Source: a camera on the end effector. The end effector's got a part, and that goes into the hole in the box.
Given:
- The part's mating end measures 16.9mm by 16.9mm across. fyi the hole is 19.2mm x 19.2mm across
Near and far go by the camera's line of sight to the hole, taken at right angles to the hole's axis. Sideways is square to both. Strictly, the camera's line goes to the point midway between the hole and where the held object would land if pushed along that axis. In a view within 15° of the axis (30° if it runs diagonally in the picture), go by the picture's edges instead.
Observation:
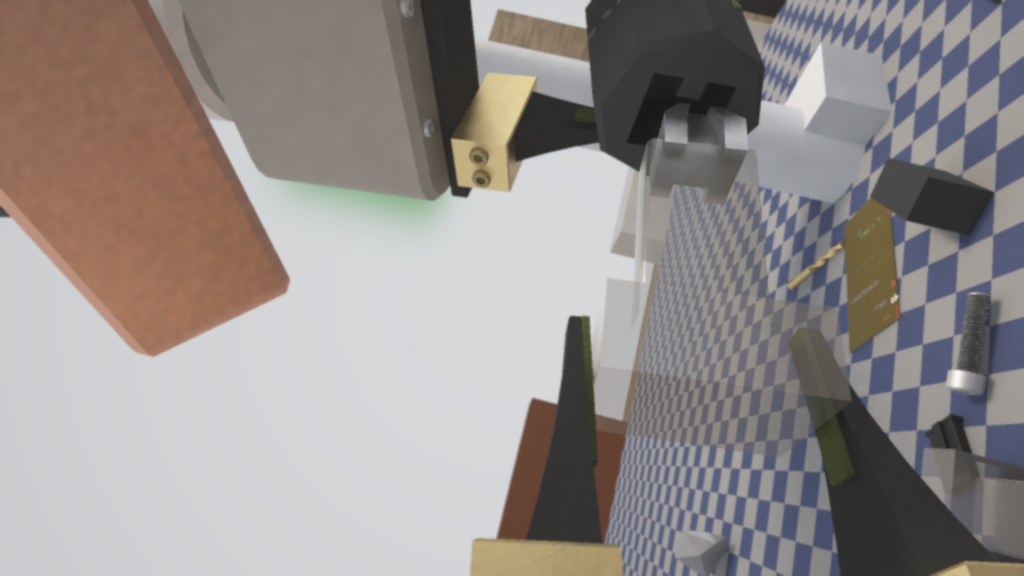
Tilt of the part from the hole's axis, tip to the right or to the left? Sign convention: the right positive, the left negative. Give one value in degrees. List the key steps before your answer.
Tip at (694, 121)
50 mm back along its center line: (697, 304)
If it were straight, that would be at (738, 291)
The difference has a component of 43.1 px to the left
At about 5.74 px/mm, that's 43.1 / 5.74 = 7.5 mm
Its tail end leans asin(7.5 / 50) = 9° that way, so its tip points to the right
Final answer: 9
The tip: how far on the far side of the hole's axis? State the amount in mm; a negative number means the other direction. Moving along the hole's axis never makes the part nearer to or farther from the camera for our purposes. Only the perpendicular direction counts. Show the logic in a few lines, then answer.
Tip at (694, 121), hole at (679, 116)
Gap along the axis ≈ 1.2 mm
Pushed straight in, it lands at (694, 118)
Its miss has a component of 6.3 px further from the camera
Scale that way ≈ 3.46 px/mm
Offset = 6.3 / 3.46 = 1.8 mm
Final answer: 1.8
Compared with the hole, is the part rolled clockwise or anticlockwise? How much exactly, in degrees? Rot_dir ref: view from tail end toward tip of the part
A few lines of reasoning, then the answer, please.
Across its tip, its midline runs from (674, 119) to (715, 123)
Matched to the hole, that would run from (675, 116) to (714, 125)
So it's rolled about 9° anticlockwise
Final answer: anticlockwise, 9°
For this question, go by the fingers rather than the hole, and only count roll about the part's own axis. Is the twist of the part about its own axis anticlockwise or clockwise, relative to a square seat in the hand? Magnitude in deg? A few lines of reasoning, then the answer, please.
Across its tip, its midline runs from (674, 119) to (715, 123)
Square in the fingers, that would run from (674, 118) to (715, 124)
So it's rolled about 2° anticlockwise
Final answer: anticlockwise, 2°
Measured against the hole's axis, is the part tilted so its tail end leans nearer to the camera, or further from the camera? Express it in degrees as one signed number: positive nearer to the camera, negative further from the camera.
-3
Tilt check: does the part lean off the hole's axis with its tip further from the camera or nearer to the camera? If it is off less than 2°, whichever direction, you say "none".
nearer
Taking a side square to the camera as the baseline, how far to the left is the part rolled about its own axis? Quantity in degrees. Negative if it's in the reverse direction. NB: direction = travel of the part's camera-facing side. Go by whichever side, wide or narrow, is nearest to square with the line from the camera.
-15
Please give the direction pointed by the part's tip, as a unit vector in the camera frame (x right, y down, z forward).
[0.15, -0.83, 0.53]
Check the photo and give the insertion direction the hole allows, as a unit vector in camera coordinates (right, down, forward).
[0.03, -0.78, 0.62]
